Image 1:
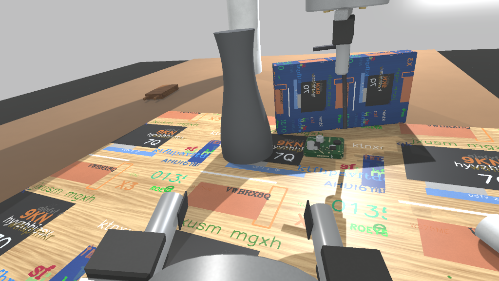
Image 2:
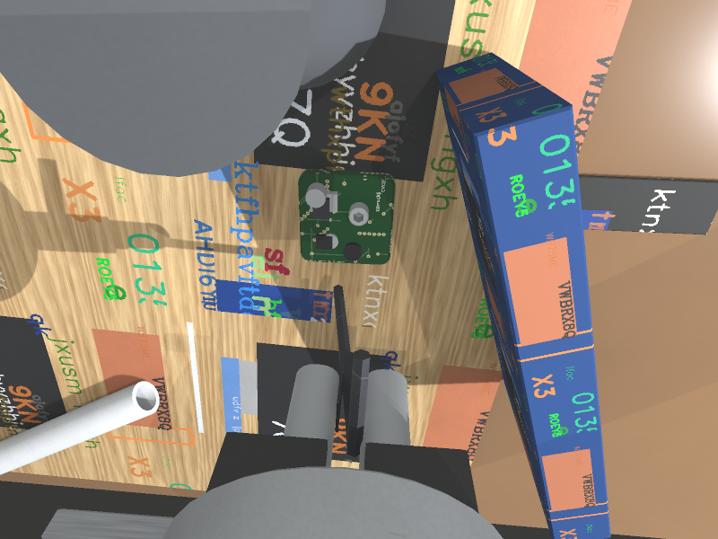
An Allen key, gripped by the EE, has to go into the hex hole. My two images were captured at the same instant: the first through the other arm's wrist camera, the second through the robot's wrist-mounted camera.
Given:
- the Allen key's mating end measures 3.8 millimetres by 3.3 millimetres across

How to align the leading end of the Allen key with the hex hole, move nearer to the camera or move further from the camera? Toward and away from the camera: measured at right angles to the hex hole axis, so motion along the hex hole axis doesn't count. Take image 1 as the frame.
further
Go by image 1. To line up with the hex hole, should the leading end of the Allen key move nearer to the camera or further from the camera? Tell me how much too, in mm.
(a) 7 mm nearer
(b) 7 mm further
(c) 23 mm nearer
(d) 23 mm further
b
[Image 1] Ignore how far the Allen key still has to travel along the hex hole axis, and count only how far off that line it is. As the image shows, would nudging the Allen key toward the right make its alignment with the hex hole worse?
Yes
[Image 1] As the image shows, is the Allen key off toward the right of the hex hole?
Yes
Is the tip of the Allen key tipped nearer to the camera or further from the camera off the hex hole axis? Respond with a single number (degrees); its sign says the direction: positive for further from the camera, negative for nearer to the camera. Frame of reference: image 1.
-8
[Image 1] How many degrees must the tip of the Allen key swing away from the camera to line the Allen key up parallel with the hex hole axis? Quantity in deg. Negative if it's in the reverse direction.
8
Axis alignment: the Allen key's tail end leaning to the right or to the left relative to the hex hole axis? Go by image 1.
left
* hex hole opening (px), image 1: [319, 136]
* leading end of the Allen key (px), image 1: [345, 128]
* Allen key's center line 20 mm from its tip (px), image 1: [344, 107]
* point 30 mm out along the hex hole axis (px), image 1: [320, 107]
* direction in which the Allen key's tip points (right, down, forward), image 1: [0.12, 0.95, 0.30]
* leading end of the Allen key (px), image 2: [338, 288]
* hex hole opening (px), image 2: [358, 217]
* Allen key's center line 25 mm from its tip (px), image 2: [342, 327]
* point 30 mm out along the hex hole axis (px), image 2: [354, 258]
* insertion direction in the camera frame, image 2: [0.04, -0.52, 0.86]
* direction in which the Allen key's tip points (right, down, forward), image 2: [-0.09, -0.46, 0.89]
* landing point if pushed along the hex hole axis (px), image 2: [340, 271]
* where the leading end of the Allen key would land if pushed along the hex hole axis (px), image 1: [344, 140]
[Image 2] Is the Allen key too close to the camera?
No.
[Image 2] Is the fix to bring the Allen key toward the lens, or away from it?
Toward the lens, 24 mm.
